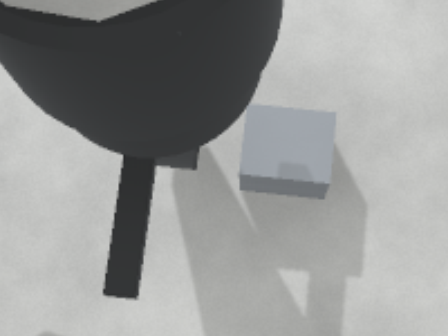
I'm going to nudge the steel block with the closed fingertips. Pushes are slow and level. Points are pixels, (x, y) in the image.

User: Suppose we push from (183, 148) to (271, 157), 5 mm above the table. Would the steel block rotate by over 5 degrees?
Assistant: No
